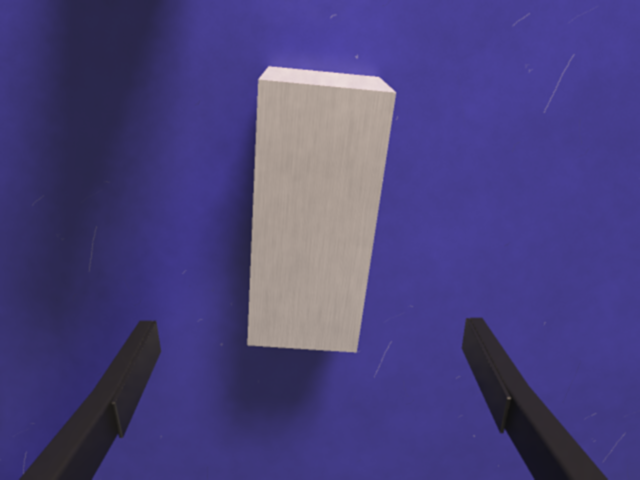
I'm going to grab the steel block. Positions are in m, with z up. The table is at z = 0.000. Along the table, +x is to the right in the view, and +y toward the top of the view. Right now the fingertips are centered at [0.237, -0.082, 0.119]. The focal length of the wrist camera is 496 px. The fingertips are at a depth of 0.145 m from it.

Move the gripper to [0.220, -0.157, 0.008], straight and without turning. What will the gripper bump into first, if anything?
Nothing

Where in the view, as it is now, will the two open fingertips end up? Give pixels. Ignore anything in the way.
[202, 330] and [362, 329]

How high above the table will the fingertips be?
0.008 m

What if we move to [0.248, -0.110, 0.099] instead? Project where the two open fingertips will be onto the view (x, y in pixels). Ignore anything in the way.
[217, 367] and [468, 365]

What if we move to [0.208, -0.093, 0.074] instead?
[119, 289] and [351, 287]
